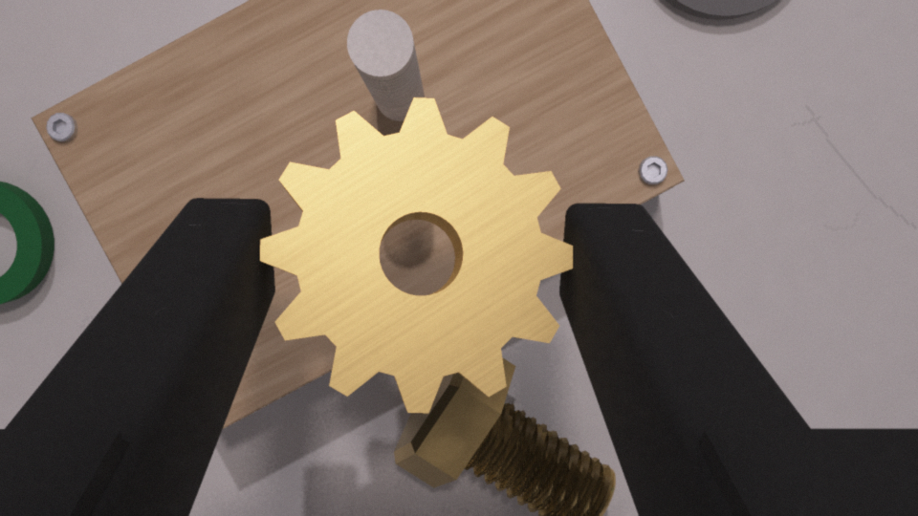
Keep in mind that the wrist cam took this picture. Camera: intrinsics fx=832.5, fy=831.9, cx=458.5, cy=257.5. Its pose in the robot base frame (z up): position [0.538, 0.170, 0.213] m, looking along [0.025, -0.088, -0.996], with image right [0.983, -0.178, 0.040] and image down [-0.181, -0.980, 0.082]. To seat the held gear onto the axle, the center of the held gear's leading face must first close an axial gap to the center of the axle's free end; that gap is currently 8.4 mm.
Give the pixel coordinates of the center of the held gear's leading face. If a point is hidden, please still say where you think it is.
[416, 258]
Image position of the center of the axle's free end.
[380, 43]
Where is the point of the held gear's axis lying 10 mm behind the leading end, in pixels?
[421, 254]
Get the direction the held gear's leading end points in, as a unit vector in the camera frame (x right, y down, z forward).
[-0.11, 0.06, 0.99]
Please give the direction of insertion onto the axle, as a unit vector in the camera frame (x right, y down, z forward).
[-0.01, -0.02, 1.00]
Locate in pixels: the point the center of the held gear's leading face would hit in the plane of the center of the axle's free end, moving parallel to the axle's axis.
[418, 257]
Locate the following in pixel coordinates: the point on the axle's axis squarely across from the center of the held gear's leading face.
[375, 29]
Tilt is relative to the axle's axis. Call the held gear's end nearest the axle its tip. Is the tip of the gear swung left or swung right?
It's swung left.
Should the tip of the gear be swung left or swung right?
It should be swung right.
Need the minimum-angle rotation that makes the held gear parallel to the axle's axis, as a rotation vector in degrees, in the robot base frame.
[3, -7, 1]
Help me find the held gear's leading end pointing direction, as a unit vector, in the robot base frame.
[-0.10, -0.12, -0.99]
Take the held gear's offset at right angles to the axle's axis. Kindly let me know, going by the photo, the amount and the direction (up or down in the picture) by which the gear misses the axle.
Down, 35 mm
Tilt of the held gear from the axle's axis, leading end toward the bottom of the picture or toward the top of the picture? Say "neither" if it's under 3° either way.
down
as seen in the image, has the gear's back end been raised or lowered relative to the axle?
it's been raised.
